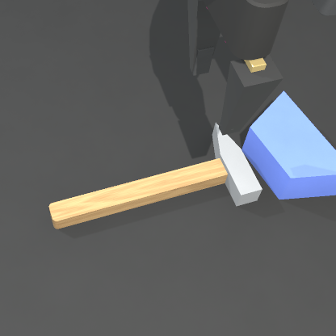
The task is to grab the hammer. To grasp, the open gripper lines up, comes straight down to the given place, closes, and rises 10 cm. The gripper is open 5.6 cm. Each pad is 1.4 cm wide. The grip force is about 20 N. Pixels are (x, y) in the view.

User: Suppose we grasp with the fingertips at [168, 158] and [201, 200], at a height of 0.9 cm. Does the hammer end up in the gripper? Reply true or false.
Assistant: true
